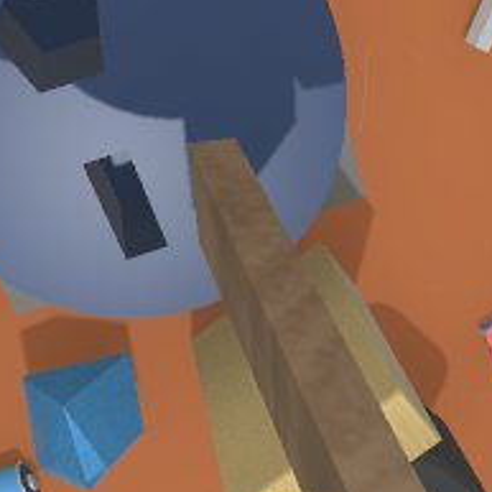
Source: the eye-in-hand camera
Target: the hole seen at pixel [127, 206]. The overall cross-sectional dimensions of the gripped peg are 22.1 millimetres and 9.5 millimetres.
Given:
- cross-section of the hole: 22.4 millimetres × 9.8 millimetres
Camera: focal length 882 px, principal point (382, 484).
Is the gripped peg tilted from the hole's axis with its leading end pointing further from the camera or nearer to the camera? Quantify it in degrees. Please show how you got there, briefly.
Leading end at (216, 192)
50 mm back along its center line: (283, 334)
If it were straight, that would be at (255, 299)
The difference has a component of 42.1 px further from the camera
At about 5.38 px/mm, that's 42.1 / 5.38 = 7.8 mm
Its back end leans asin(7.8 / 50) = 9° that way, so its leading end points nearer to the camera
Answer: nearer, 9°
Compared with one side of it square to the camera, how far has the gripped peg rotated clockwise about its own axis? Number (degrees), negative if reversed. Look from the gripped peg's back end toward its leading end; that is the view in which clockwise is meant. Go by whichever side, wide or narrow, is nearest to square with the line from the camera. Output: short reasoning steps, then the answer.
Across its leading end, its midline runs from (193, 195) to (239, 189)
Square to the camera, that would run from (195, 201) to (237, 182)
So it's rolled about 18° clockwise
Answer: 18
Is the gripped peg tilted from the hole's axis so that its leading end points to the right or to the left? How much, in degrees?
left, 4°
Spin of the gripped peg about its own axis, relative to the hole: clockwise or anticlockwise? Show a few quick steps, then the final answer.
Across its leading end, its midline runs from (193, 195) to (239, 189)
Matched to the hole, that would run from (194, 200) to (238, 184)
So it's rolled about 14° clockwise
Answer: clockwise
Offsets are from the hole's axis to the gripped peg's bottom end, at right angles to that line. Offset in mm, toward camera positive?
4.1 mm
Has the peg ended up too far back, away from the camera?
No
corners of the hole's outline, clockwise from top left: (82, 164), (127, 149), (168, 246), (126, 260)
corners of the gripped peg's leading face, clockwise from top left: (187, 143), (235, 137), (242, 236), (198, 242)
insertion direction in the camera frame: [-0.27, -0.60, 0.75]
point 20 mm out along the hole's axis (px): (131, 243)
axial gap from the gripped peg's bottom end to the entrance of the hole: 12.0 mm
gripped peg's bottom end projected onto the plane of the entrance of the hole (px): (209, 172)
